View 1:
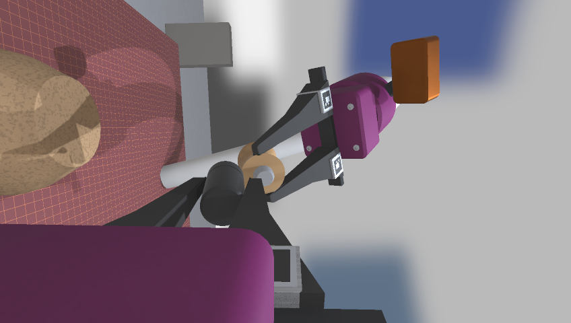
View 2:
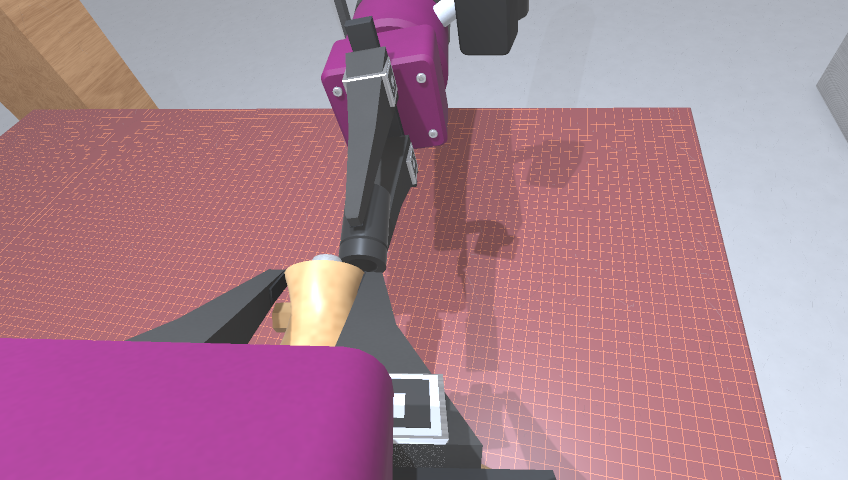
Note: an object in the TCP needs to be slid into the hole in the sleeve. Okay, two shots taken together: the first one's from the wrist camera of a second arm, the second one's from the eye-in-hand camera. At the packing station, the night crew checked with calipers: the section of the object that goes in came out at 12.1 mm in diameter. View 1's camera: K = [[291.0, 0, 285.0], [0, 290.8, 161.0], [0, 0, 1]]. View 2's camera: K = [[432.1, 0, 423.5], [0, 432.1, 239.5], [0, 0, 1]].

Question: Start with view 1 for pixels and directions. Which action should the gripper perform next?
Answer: Tilt the object's back end 3.4° right and 2.4° farther from the camera, pivoting on its leading end. Shift the object 21.6 mm left and 6.1 mm closer to the camera. Then guide it straight in.
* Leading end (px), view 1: (264, 178)
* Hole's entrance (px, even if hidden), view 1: (225, 178)
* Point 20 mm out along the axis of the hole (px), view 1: (226, 166)
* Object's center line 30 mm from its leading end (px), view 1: (257, 161)
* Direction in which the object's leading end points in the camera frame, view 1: [0.22, 0.33, -0.92]
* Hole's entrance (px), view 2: (362, 266)
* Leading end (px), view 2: (327, 260)
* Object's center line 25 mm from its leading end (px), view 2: (322, 331)
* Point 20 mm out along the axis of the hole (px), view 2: (357, 314)
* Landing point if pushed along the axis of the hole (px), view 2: (330, 239)
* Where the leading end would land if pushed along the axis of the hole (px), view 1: (266, 184)
